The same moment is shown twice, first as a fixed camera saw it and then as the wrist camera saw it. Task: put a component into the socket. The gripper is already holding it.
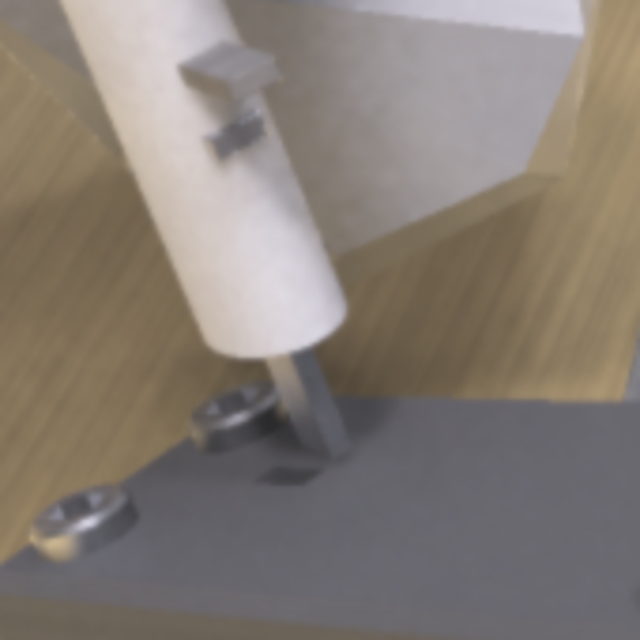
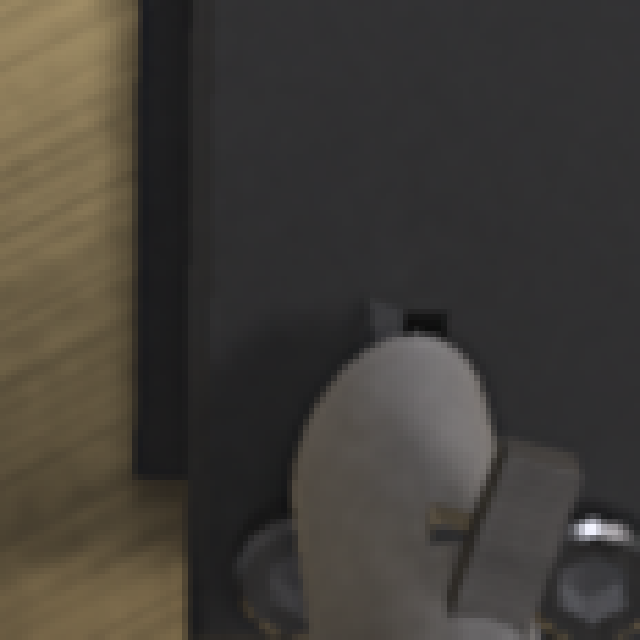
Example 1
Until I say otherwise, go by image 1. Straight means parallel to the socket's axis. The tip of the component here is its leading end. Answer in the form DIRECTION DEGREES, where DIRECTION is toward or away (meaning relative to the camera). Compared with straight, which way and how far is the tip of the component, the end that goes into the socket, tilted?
away 4.8
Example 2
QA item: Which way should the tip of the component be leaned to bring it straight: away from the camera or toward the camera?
The tip should be leaned 4.8° toward the camera.
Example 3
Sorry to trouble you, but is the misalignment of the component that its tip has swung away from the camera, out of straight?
Yes
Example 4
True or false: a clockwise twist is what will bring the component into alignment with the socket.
False
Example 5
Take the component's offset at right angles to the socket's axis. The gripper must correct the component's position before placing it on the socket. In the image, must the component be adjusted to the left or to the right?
To the left
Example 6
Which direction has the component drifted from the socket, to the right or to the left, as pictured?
It has drifted to the right.
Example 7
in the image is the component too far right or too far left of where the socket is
too far right
